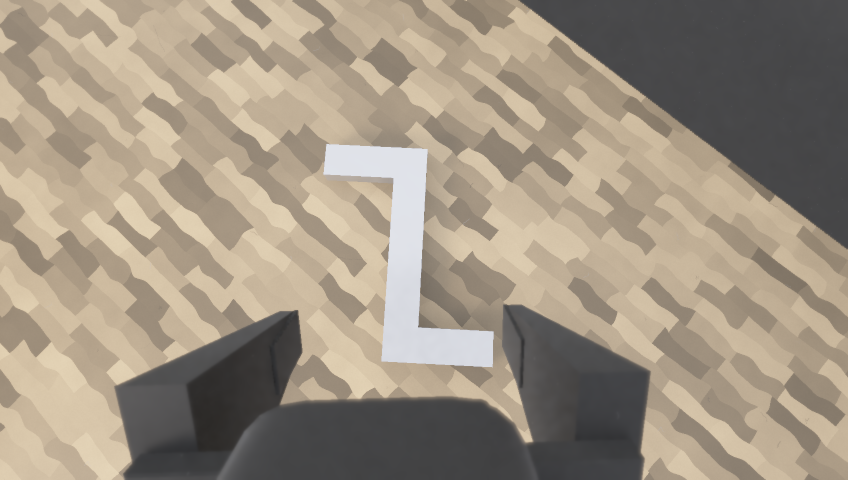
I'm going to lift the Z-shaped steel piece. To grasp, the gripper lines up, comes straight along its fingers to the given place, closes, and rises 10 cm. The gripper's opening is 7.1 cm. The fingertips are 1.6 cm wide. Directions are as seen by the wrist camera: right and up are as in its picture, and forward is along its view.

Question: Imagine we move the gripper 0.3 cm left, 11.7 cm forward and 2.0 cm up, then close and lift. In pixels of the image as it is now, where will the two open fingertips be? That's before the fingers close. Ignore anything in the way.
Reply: [350, 258] and [463, 255]

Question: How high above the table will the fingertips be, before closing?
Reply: 2.4 cm

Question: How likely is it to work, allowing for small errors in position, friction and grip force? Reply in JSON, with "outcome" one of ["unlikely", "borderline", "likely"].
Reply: {"outcome": "unlikely"}

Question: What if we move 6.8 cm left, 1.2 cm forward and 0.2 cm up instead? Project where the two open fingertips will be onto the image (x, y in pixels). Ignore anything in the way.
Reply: [129, 318] and [316, 313]

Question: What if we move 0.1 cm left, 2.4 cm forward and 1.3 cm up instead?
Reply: [314, 286] and [488, 282]

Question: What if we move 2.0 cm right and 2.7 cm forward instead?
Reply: [367, 317] and [538, 312]

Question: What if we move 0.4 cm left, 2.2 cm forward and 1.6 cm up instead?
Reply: [307, 279] and [483, 274]

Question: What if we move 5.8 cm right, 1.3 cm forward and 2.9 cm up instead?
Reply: [462, 248] and [647, 243]

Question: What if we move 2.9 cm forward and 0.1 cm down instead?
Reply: [320, 319] and [489, 314]

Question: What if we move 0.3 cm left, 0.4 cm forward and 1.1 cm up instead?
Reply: [296, 298] and [493, 293]
